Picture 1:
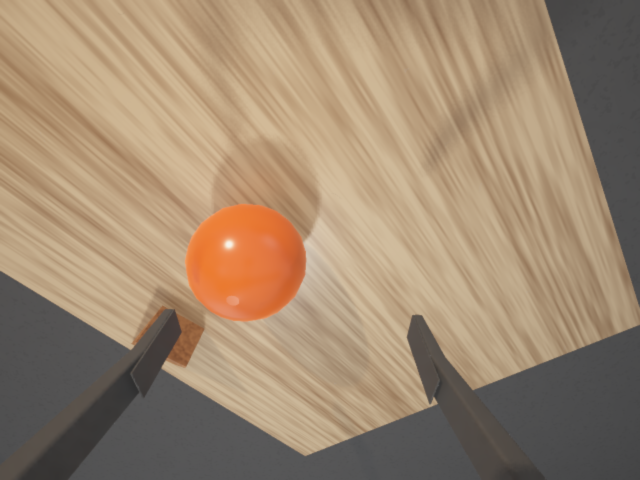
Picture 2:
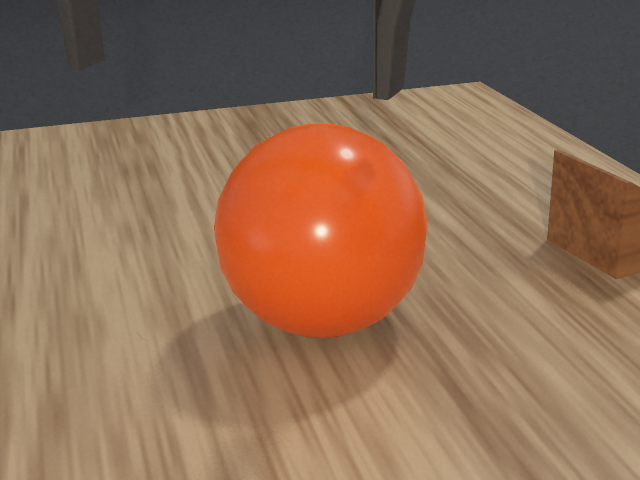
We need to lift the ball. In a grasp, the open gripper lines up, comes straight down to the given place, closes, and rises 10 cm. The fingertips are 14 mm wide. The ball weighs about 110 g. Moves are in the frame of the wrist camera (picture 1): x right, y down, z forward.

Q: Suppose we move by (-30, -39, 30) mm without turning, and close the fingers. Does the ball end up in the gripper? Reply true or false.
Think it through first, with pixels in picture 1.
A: Open fingertips: (152, 236) and (338, 240)
Their height above the table: 38 mm
Way in: clear.
The fingers overlap it by 30 mm from their tips.
Width at the pads: 64 mm
Once gripped, the pads press on it about 20° from head-on.
Weight: about 110 g
Center of mass: (249, 261), 18 mm horizontally from the middle of where it's gripped
The pads can hold that.
Answer: true

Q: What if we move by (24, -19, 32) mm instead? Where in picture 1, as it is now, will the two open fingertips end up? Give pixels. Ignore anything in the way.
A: (249, 271) and (432, 276)

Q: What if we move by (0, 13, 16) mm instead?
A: (194, 336) and (399, 341)

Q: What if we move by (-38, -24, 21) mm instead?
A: (127, 263) and (324, 268)

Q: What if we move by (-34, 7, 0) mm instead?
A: (104, 336) and (335, 341)

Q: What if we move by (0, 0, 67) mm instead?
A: (227, 292) and (378, 296)

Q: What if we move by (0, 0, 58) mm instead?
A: (223, 295) and (381, 299)

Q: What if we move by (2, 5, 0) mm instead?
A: (183, 330) and (413, 336)

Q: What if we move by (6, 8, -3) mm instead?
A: (188, 340) and (424, 345)
